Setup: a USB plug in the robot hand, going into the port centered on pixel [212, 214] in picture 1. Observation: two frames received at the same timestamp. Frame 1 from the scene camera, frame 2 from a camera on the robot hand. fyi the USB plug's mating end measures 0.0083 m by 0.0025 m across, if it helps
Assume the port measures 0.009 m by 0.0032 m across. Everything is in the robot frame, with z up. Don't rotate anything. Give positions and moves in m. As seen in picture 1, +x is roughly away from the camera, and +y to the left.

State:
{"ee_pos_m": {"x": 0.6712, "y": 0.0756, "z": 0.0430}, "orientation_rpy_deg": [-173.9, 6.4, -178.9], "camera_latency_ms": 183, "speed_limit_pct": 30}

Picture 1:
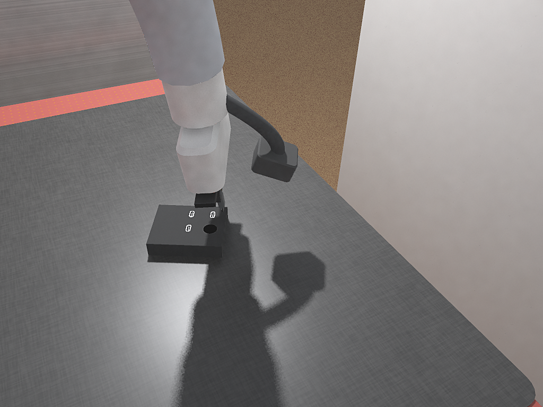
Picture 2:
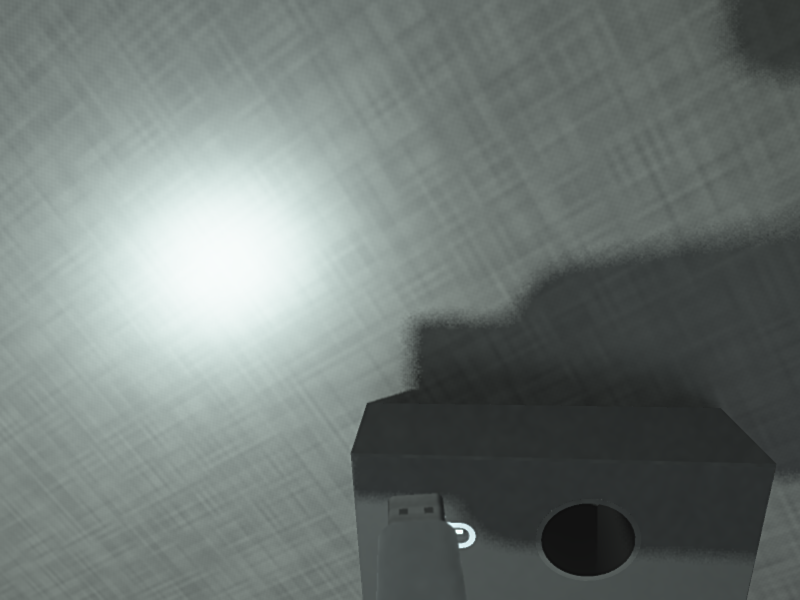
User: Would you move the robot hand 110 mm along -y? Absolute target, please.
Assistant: {"x": 0.6712, "y": -0.0344, "z": 0.0430}
